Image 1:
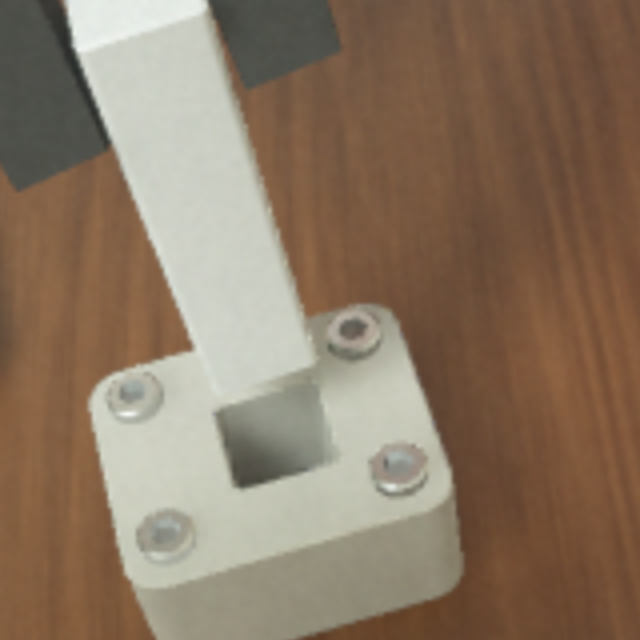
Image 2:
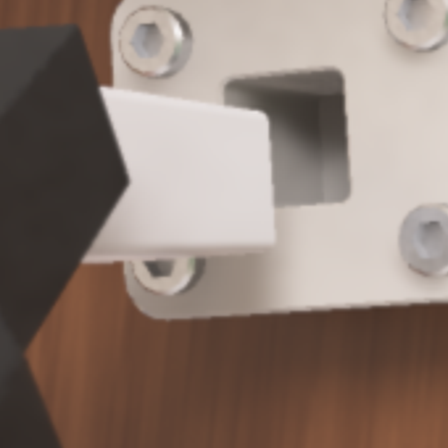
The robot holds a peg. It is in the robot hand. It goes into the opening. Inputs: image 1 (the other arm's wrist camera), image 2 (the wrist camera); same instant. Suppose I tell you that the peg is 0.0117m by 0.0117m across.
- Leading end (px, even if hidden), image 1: (256, 342)
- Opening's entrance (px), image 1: (275, 433)
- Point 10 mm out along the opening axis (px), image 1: (261, 379)
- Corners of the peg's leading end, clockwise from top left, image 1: (200, 322), (292, 292), (314, 364), (219, 395)
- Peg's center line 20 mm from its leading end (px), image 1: (213, 221)
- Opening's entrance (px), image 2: (284, 140)
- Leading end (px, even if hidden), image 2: (208, 186)
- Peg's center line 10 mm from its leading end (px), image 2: (136, 182)
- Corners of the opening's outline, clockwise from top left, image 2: (220, 80), (341, 68), (349, 202), (227, 211)
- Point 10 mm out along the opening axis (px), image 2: (217, 133)
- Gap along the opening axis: 10.9 mm
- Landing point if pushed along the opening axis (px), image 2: (281, 189)
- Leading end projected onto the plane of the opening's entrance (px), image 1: (271, 402)
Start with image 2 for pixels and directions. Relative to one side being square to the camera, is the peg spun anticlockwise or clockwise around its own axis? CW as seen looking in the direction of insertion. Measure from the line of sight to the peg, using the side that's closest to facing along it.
Anticlockwise
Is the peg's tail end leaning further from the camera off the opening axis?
No
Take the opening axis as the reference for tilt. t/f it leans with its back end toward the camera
true
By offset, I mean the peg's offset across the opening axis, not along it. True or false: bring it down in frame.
False
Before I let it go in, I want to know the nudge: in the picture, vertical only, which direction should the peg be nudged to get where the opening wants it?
Up
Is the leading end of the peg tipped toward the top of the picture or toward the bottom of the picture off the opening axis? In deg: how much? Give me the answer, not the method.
1° down
